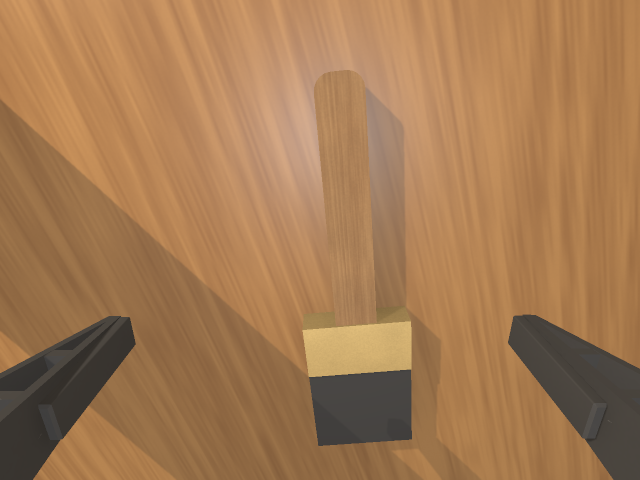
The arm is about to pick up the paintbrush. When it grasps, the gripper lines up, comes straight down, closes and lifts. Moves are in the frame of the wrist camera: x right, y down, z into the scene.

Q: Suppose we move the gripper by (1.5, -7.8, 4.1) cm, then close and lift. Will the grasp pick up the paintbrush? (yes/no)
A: yes

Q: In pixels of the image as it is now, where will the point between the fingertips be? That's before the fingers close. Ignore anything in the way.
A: (361, 88)
